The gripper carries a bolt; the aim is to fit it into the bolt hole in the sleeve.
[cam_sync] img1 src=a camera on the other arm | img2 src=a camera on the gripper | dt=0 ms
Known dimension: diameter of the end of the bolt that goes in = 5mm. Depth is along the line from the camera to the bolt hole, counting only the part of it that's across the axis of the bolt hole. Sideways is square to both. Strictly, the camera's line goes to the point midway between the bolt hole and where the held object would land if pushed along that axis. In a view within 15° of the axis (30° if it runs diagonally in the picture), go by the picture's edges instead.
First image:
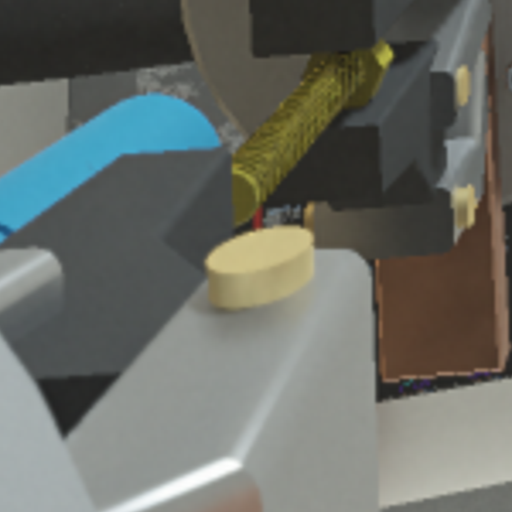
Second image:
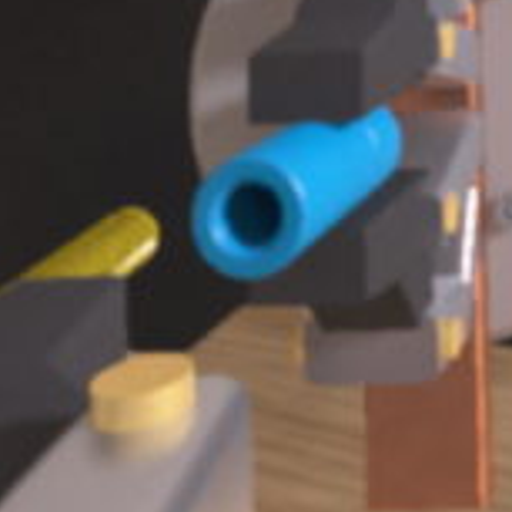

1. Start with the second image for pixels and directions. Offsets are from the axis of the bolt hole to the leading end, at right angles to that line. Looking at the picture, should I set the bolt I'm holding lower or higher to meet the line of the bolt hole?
lower
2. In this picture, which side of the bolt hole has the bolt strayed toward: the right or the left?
It has strayed toward the left.
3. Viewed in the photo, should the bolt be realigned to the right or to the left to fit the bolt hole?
Right
